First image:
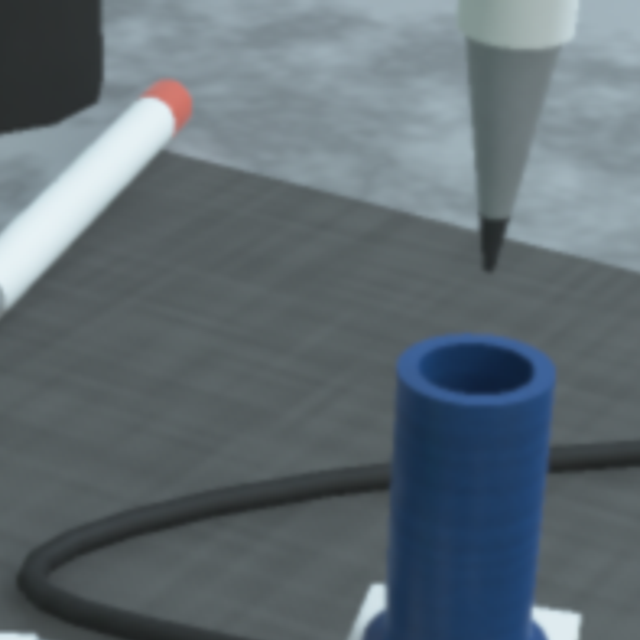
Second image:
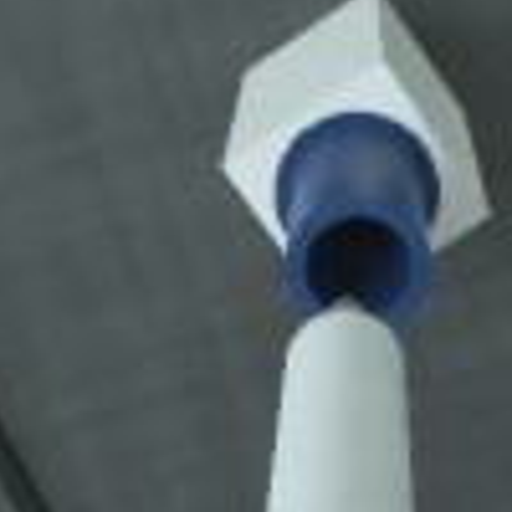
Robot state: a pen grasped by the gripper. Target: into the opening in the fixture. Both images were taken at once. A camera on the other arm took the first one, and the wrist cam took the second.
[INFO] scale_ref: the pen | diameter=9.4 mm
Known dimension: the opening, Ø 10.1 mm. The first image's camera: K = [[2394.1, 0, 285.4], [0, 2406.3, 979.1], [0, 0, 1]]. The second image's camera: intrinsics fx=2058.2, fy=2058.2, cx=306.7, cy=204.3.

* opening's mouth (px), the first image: [476, 368]
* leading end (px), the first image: [488, 270]
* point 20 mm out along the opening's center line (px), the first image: [493, 137]
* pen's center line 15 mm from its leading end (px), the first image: [508, 92]
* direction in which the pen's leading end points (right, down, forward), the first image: [-0.05, 0.75, 0.66]
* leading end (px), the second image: [347, 299]
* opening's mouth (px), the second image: [358, 268]
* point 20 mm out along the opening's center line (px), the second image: [360, 336]
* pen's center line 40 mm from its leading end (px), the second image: [342, 452]
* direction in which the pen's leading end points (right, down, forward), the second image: [0.03, -0.22, 0.97]
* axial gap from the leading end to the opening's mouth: 8 mm
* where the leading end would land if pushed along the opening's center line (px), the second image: [347, 272]
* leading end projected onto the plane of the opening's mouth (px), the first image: [481, 363]
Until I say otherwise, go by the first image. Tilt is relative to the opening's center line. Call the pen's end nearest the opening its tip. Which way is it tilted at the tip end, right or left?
left
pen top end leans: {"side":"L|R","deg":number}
{"side":"R","deg":2}
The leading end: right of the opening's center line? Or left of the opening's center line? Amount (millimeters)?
0 mm
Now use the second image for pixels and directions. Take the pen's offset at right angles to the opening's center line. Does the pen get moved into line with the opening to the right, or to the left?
right
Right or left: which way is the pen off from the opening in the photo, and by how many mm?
Left, 1 mm
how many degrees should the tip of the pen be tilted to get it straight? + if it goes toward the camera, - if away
+2°
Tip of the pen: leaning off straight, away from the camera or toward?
Away
